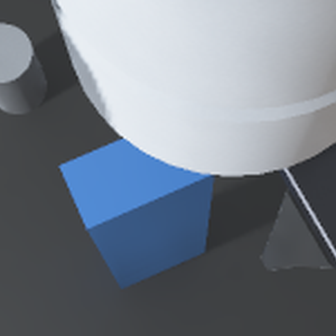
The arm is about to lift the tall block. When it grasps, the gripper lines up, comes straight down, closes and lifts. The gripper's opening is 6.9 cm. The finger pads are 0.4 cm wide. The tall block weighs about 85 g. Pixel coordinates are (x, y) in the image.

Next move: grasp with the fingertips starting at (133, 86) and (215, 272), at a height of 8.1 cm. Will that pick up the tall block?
Yes.
